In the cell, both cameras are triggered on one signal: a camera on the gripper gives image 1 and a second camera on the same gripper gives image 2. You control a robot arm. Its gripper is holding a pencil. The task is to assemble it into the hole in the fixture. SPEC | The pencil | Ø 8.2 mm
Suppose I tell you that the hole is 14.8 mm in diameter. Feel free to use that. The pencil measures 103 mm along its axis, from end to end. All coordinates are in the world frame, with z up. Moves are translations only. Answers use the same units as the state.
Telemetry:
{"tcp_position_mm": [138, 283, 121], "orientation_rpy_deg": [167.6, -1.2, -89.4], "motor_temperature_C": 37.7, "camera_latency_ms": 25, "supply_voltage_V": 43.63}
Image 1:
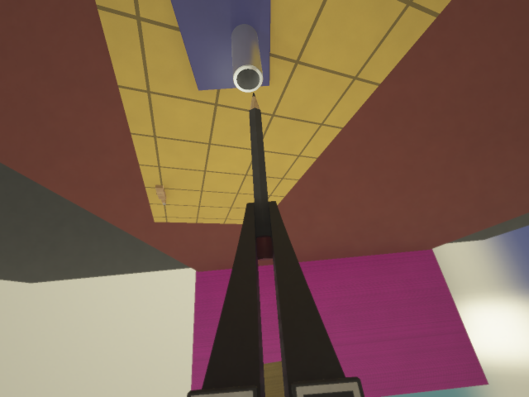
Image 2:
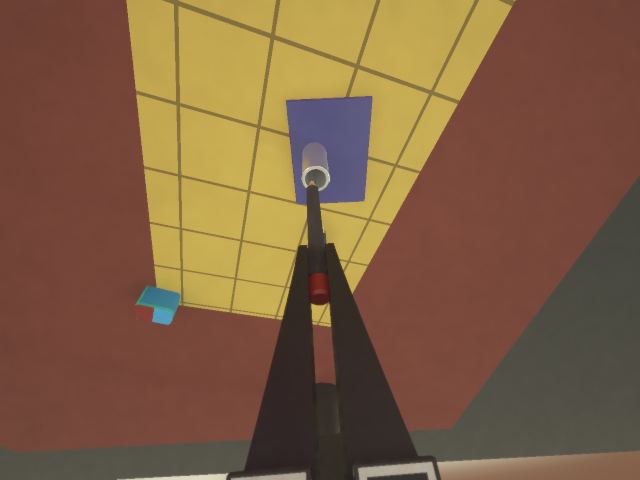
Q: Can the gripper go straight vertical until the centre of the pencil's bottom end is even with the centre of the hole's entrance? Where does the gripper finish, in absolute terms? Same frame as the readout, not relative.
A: [138, 283, 113]
